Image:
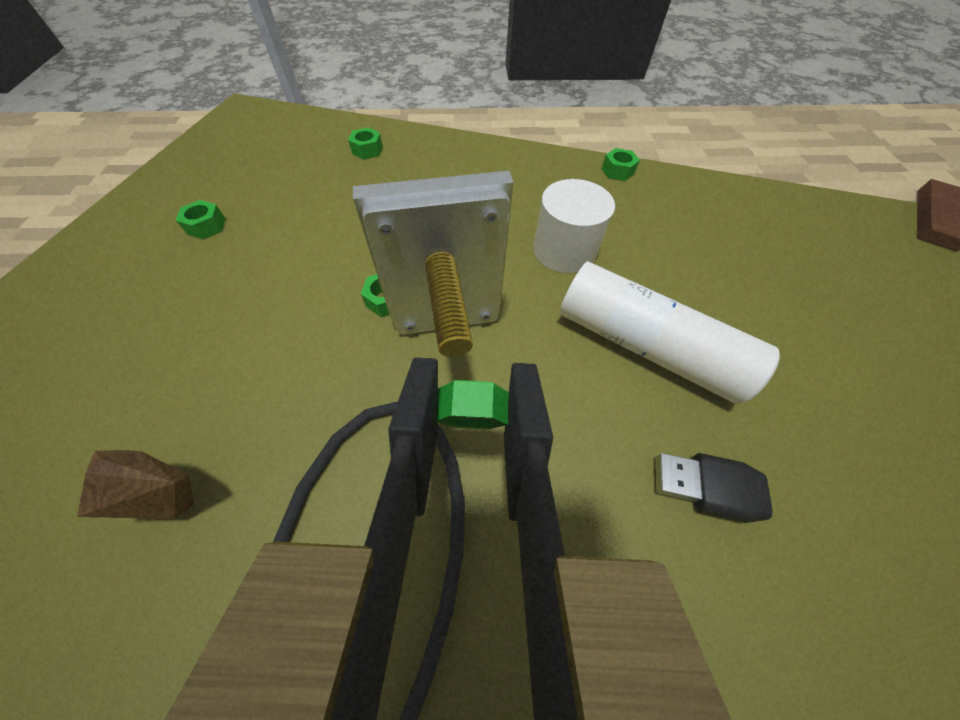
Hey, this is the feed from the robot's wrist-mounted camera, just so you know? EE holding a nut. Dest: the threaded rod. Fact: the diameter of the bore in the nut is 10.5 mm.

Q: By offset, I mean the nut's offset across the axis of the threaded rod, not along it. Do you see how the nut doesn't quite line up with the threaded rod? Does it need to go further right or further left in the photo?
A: It needs to go further left.

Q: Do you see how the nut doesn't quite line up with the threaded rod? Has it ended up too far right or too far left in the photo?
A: It's ended up too far right.

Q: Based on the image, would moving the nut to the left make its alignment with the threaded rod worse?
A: No

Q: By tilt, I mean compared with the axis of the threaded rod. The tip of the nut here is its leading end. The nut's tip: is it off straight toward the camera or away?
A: Toward, by 9°.

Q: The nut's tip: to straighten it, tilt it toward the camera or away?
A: Away, by 9°.

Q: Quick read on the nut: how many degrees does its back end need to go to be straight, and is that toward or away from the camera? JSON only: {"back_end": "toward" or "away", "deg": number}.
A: {"back_end": "toward", "deg": 9}

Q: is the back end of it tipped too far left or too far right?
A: left

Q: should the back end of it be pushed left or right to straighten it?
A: right
